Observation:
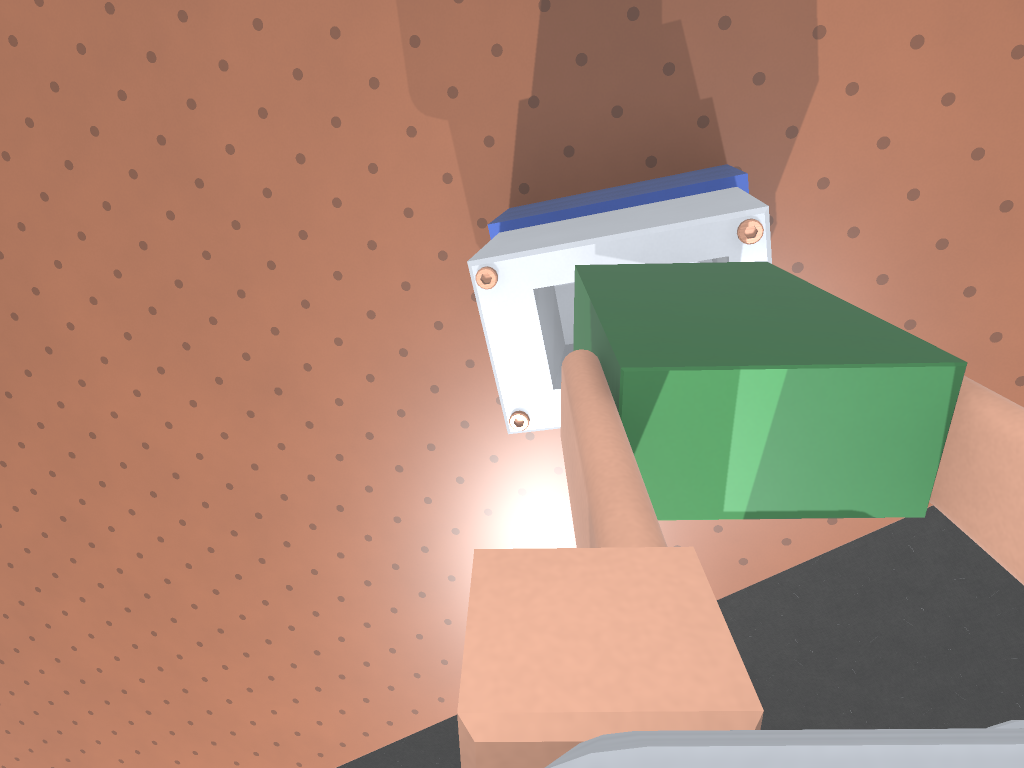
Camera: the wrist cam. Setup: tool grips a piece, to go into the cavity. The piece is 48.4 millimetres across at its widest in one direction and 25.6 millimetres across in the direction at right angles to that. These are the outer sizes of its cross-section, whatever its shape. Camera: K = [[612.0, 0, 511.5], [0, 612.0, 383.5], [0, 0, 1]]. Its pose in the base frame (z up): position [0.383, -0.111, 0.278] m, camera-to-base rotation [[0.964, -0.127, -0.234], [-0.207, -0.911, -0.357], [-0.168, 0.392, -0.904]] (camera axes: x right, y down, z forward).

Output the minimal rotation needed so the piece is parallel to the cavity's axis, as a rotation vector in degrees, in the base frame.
[-1, -9, 0]
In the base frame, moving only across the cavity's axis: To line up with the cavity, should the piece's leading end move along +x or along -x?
-x
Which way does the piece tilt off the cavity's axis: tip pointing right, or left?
Left
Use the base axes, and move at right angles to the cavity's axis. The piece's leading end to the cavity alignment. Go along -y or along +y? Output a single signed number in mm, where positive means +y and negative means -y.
-9.2
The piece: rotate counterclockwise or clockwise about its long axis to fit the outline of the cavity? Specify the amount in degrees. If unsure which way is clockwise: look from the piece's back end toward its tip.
11° counterclockwise
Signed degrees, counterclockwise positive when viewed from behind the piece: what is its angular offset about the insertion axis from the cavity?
-11
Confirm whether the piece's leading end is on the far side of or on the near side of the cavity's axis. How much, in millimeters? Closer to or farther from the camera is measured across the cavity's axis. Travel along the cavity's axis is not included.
9.3 mm to the near side
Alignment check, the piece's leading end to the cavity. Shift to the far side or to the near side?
Far side
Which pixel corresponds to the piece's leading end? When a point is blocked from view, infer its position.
(666, 312)
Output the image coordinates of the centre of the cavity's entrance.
(635, 327)
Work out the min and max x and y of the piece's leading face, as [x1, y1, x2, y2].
[574, 262, 764, 358]
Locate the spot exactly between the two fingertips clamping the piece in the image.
(730, 397)
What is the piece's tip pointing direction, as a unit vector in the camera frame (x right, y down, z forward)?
[0.01, -0.38, 0.93]
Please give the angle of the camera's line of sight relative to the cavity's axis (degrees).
18
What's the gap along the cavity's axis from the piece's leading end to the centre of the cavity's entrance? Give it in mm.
19.5 mm
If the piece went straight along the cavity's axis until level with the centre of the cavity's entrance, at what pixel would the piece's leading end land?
(662, 292)
